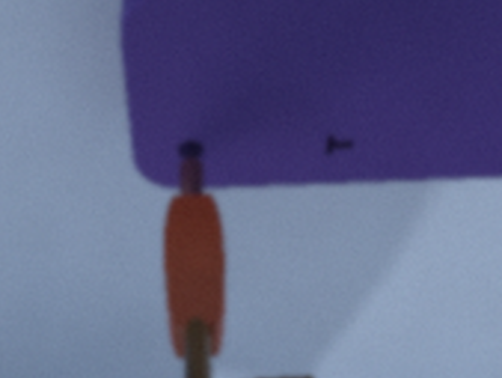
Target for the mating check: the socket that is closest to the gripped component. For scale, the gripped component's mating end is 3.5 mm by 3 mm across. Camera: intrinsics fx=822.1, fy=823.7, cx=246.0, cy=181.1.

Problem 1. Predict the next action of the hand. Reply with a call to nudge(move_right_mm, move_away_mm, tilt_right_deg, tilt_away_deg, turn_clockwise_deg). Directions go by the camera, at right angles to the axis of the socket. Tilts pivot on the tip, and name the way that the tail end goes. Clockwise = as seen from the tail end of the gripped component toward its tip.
nudge(0.0, 0.1, 0, 0, 0)
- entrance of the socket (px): [190, 150]
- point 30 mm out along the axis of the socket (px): [197, 336]
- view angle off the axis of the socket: 43 degrees
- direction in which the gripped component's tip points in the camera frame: [-0.07, -0.71, 0.70]
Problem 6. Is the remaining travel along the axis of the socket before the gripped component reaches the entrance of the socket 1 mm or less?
no
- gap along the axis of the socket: 2.9 mm
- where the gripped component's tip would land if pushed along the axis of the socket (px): [190, 149]
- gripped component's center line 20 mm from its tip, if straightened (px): [195, 284]
